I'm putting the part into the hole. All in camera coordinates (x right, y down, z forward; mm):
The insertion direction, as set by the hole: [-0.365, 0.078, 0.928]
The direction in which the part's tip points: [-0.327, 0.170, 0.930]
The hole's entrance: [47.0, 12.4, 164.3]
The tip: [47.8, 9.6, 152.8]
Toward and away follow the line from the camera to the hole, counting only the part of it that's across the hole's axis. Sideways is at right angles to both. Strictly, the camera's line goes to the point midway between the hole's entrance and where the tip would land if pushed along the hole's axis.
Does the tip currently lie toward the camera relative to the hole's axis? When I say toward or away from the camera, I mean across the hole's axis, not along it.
Yes

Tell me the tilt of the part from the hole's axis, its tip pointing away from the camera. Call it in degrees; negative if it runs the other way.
2

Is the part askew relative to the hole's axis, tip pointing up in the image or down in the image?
Down

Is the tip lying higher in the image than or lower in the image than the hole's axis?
Higher
